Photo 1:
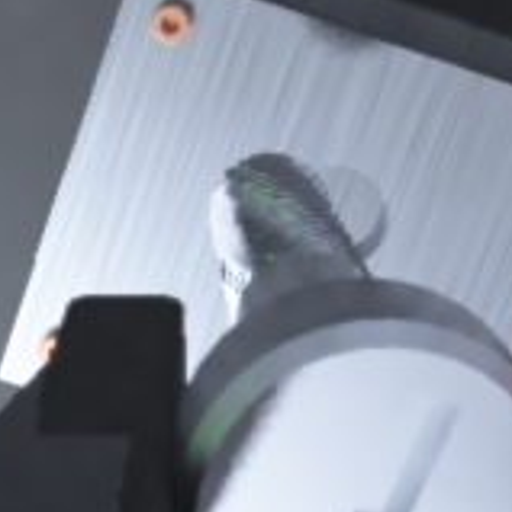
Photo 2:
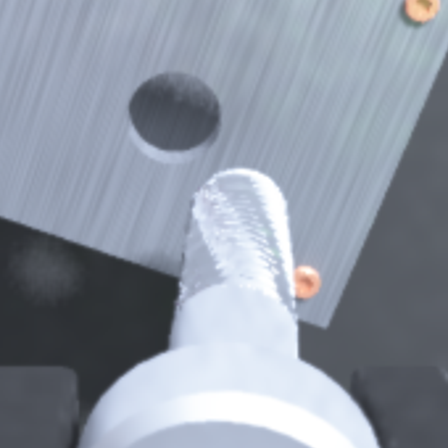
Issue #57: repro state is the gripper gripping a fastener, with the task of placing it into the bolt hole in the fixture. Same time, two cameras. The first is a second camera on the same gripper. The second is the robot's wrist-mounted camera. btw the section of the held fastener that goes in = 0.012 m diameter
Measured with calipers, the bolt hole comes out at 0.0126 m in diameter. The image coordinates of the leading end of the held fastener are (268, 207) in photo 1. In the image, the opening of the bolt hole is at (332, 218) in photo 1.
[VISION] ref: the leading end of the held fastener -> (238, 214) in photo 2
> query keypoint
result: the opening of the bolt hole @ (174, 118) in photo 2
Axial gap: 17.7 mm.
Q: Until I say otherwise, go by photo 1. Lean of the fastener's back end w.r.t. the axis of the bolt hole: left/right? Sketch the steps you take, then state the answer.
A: Tip at (268, 207)
50 mm back along its center line: (343, 419)
If it were straight, that would be at (304, 451)
The difference has a component of 44.9 px right
At about 15.41 px/mm, that's 44.9 / 15.41 = 2.9 mm
Its back end leans asin(2.9 / 50) = 3° that way, so its tip points left
So: right

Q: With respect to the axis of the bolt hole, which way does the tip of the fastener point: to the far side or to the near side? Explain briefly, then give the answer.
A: Tip at (268, 207)
50 mm back along its center line: (343, 419)
If it were straight, that would be at (304, 451)
The difference has a component of 22.3 px to the near side
At about 14.1 px/mm, that's 22.3 / 14.1 = 1.6 mm
Its back end leans asin(1.6 / 50) = 2° that way, so its tip points to the far side
So: far side

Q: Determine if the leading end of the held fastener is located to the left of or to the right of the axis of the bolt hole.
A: left

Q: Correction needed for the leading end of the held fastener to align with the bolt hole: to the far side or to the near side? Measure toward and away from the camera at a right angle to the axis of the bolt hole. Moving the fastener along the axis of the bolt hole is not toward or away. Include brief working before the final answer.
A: Photo 1: tip at (268, 207), bolt hole at (332, 218)
Photo 2: tip at (238, 214), bolt hole at (174, 118)
Let g be the gap along the axis, d the offset away from photo 1's camera, and s the offset to the right in photo 1
s ≈ -6.4 mm
In photo 1 it looks -2.7 mm out along the axis: 0.34 g + 0.94 d + 0.06 s = -2.7
In photo 2 it looks 10.9 mm out along the axis: 0.24 g - 0.94 d + 0.26 s = 10.9
Solving: g = 17.7 mm, d = -8.9 mm
So: far side
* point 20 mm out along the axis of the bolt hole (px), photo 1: (351, 284)
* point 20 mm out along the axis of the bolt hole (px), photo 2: (171, 160)
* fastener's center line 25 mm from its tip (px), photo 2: (235, 305)
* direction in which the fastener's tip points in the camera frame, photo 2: [0.10, -0.31, 0.94]
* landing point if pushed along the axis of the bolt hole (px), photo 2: (233, 171)
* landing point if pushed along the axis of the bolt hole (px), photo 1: (261, 157)
